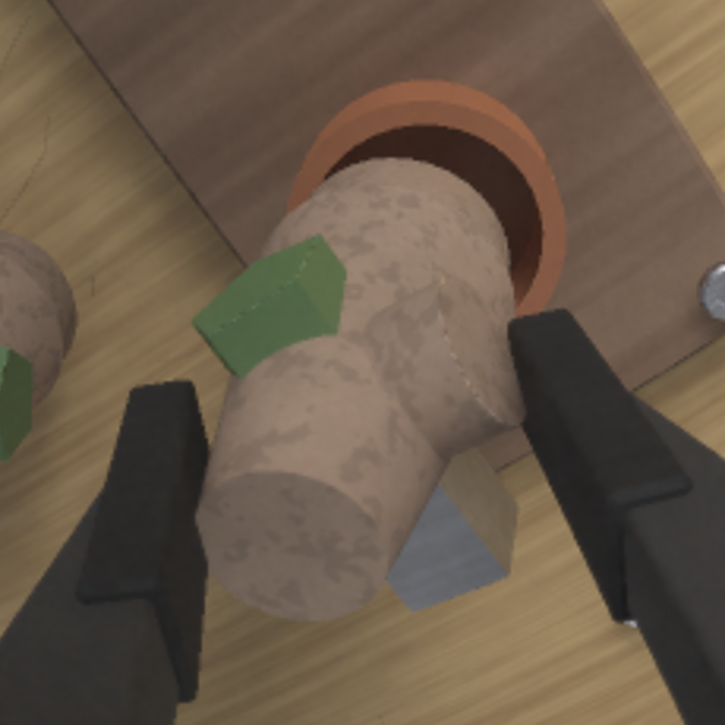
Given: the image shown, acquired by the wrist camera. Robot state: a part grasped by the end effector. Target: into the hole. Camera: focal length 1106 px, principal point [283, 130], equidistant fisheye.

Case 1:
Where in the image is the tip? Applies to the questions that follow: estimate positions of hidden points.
[400, 257]

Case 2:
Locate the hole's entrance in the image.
[424, 240]

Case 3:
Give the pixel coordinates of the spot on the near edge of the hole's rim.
[433, 124]

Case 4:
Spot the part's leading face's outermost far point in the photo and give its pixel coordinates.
[395, 346]

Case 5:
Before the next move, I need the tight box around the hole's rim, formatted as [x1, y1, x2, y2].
[306, 124, 542, 349]

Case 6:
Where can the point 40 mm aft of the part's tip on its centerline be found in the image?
[300, 521]

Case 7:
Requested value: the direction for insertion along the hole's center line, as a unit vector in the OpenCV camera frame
[0.14, -0.22, 0.97]

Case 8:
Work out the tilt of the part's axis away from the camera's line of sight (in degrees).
28 deg

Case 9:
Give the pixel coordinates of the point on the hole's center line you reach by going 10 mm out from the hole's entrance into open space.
[422, 275]

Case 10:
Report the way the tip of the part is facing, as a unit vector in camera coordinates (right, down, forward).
[0.25, -0.33, 0.91]

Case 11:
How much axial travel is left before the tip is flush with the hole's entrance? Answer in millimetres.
4 mm

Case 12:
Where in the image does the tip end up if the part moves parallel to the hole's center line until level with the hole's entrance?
[402, 244]

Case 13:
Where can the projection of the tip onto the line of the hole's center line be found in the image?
[423, 253]

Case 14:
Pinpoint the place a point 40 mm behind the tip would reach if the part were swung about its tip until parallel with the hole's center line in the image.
[376, 467]

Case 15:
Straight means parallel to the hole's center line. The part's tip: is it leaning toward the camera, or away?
toward

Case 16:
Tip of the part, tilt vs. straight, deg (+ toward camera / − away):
7°

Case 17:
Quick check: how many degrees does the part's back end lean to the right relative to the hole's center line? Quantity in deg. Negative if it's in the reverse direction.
-7

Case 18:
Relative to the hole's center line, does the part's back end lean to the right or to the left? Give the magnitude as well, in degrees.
left, 7 deg

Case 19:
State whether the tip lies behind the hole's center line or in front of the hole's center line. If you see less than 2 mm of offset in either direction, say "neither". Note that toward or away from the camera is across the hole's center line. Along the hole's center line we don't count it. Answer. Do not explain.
neither
